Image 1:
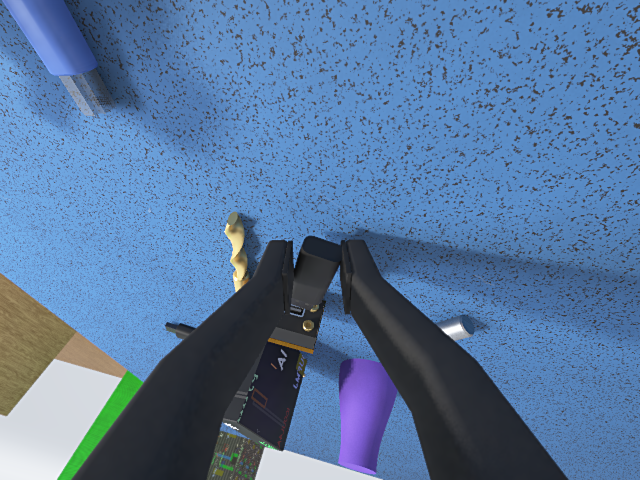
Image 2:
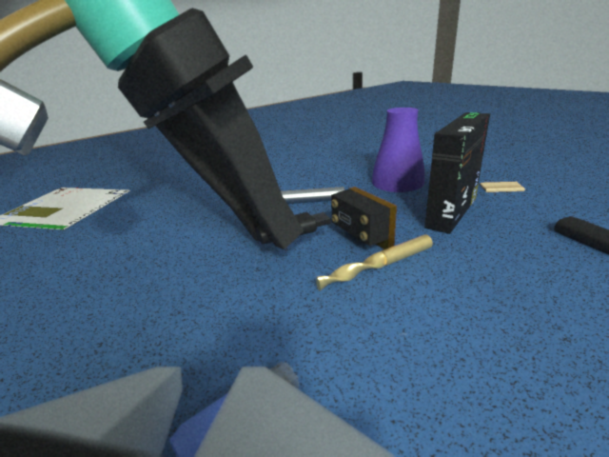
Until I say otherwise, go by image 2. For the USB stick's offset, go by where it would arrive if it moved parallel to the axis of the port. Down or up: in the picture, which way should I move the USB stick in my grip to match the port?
down
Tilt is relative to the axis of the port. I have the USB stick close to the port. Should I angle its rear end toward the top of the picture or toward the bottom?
Bottom
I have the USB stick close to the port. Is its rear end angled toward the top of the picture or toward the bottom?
Top
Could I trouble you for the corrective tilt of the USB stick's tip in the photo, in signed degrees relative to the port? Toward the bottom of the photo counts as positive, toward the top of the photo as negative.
-4°
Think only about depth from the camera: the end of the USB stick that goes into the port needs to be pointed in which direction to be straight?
Away from the camera
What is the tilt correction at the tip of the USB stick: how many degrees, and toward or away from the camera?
7° away from the camera
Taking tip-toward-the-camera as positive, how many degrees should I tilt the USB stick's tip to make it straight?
-7 degrees
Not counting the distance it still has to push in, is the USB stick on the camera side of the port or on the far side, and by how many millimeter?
On the far side, 3.4 mm.
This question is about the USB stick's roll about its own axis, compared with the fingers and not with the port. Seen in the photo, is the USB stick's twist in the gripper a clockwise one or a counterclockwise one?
It's a clockwise twist.
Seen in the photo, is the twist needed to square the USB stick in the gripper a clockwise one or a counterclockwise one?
It's a counterclockwise twist.
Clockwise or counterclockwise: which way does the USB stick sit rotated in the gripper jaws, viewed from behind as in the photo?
Clockwise
